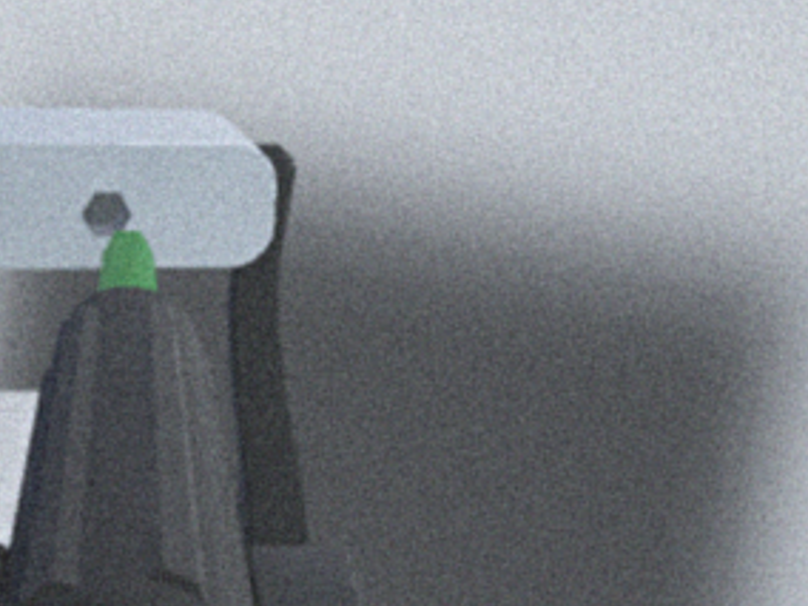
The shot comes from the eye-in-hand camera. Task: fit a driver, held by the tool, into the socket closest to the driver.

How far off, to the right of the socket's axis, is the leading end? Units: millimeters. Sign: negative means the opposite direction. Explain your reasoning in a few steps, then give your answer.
Leading end at (127,252), socket at (106,214)
Gap along the axis ≈ 12.1 mm
Pushed straight in, it lands at (114,229)
Its miss has a component of 8.4 px right
Scale that way ≈ 7.87 px/mm
Offset = 8.4 / 7.87 = 1.1 mm
Answer: 1.1

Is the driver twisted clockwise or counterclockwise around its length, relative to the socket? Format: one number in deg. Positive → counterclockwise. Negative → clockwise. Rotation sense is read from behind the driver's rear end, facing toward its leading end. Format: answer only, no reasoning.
1

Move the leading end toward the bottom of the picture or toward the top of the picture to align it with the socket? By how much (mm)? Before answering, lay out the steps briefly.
Leading end at (127,252), socket at (106,214)
Gap along the axis ≈ 12.1 mm
Pushed straight in, it lands at (114,229)
Its miss has a component of 15.0 px toward the bottom of the picture
Scale that way ≈ 7.75 px/mm
Offset = 15.0 / 7.75 = 1.9 mm
Answer: Up, 1.9 mm

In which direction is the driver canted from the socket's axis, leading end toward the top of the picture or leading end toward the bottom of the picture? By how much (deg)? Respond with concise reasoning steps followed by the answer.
Leading end at (127,252)
50 mm back along its center line: (126,355)
If it were straight, that would be at (200,384)
The difference has a component of 29.6 px toward the top of the picture
At about 10.38 px/mm, that's 29.6 / 10.38 = 2.9 mm
Its rear end leans asin(2.9 / 50) = 3° that way, so its leading end points toward the bottom of the picture
Answer: Down, 3 deg

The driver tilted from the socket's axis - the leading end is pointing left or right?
Right

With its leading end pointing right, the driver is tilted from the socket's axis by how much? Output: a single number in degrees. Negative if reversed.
8
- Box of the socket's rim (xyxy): [82, 192, 131, 236]
